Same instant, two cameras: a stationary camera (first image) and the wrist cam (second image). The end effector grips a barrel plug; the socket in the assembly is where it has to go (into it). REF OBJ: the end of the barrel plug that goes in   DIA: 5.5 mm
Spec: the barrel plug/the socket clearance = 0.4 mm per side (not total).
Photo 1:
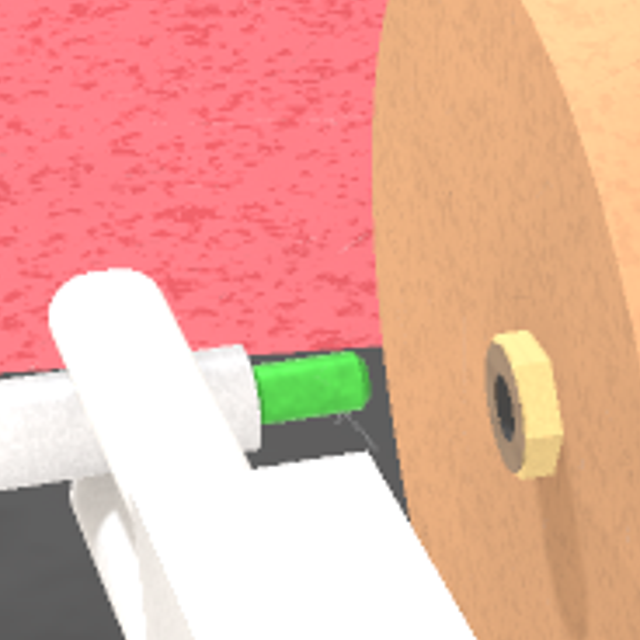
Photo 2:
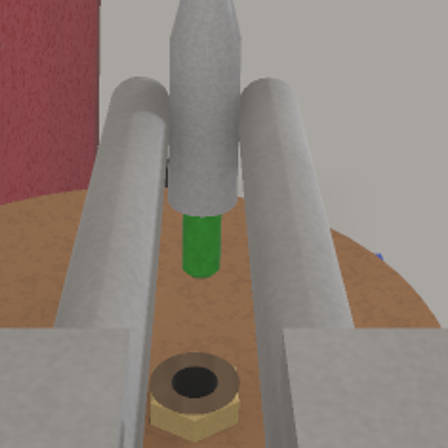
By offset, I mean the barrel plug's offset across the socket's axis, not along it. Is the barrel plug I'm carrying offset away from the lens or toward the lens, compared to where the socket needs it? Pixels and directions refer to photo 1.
It's offset away from the lens.

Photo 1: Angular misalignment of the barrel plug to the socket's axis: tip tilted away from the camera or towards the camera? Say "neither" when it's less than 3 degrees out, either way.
neither

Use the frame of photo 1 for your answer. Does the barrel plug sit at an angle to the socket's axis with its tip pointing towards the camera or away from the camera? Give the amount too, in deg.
0 degrees

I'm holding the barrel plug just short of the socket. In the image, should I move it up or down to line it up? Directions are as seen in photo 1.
down
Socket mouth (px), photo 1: (504, 408)
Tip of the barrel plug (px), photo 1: (364, 378)
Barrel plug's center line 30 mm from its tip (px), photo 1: (41, 429)
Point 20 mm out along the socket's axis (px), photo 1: (292, 442)
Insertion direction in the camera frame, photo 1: [0.94, -0.19, 0.29]
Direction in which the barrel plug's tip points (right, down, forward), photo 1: [0.94, -0.19, 0.29]
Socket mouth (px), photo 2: (194, 382)
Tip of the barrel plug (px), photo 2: (200, 271)
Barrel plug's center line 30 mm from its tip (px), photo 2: (205, 69)
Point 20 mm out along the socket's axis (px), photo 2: (197, 245)
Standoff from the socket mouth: 11 mm
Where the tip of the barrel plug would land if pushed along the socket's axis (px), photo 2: (199, 340)
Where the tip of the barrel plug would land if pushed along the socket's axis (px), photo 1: (477, 361)
